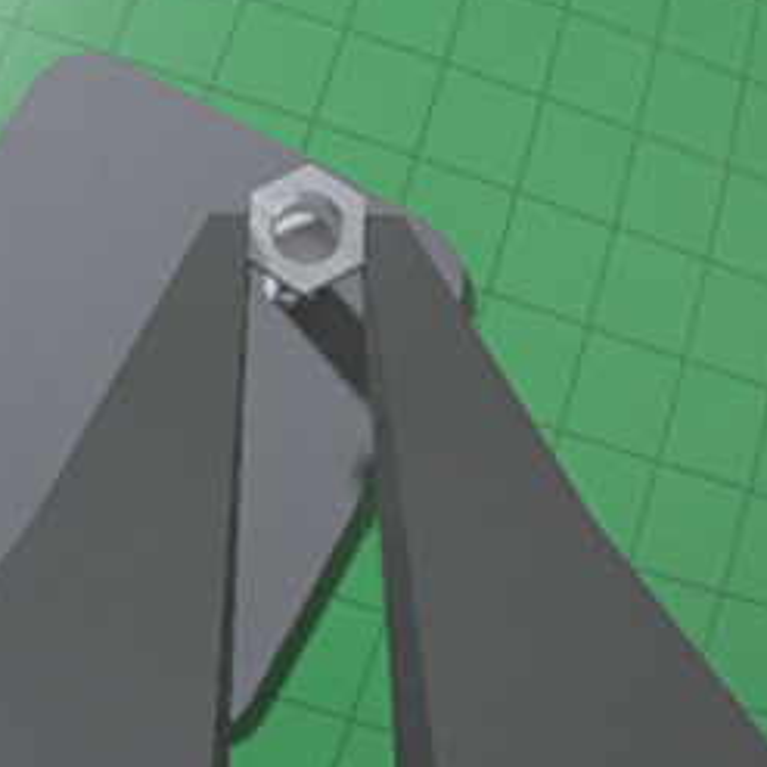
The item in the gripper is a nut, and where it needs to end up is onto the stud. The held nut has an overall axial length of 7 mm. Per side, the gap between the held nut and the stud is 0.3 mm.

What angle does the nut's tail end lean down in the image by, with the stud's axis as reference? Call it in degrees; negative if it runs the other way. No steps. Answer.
4

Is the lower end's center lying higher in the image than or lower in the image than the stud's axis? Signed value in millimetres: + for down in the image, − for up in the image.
0.0
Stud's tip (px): [303, 242]
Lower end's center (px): [305, 237]
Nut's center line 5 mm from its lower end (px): [306, 230]
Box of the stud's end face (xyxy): [272, 212, 334, 273]
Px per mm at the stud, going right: 8.2
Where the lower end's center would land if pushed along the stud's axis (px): [303, 243]
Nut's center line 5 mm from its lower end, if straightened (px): [309, 227]
